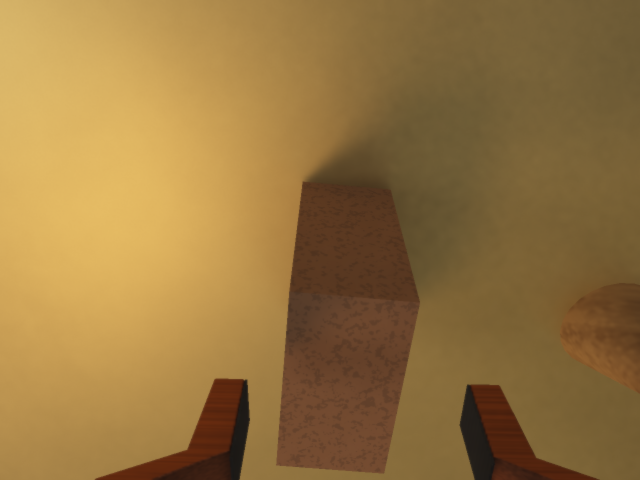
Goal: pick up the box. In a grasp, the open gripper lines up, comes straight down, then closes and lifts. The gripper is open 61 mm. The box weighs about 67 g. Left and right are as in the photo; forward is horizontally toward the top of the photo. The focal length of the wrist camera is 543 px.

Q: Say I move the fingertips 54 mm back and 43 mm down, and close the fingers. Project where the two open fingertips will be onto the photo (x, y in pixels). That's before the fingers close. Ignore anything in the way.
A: (270, 424) and (422, 427)

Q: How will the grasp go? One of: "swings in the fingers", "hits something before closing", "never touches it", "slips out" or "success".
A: success
